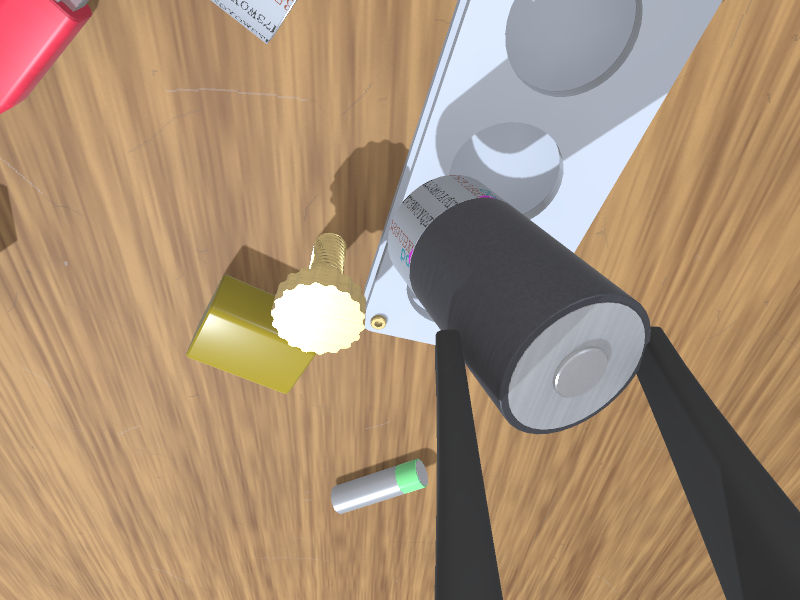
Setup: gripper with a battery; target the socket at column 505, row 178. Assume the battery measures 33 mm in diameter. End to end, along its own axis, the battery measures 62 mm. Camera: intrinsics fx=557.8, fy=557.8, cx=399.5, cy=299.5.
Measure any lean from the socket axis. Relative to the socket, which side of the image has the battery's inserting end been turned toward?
Left

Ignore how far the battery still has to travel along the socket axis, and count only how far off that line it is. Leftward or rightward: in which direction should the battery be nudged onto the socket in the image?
Rightward

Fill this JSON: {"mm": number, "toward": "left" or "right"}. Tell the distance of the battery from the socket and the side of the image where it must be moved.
{"mm": 20, "toward": "right"}

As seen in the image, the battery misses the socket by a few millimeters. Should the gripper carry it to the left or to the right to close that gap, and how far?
To the right, 20 mm
